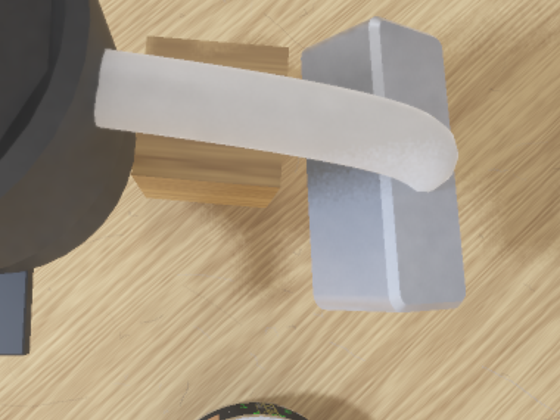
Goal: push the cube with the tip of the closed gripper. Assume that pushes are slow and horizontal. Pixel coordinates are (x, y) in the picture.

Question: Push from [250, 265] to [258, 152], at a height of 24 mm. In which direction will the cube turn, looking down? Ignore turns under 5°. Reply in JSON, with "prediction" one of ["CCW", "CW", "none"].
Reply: {"prediction": "CCW"}

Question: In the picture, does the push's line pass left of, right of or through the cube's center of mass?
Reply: Right of it

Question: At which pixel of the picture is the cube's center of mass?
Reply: [211, 129]

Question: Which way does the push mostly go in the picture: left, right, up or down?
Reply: up
